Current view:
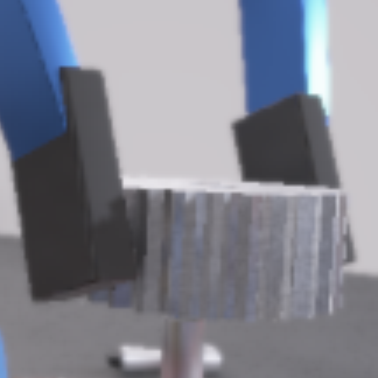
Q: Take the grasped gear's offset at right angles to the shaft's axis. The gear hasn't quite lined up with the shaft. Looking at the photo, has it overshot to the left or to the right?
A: It has overshot to the right.

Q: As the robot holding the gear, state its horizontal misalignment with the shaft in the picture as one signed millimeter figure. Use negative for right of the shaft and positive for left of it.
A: -4.1 mm

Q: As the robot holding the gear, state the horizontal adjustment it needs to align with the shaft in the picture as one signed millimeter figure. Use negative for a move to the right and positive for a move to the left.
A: +4.1 mm
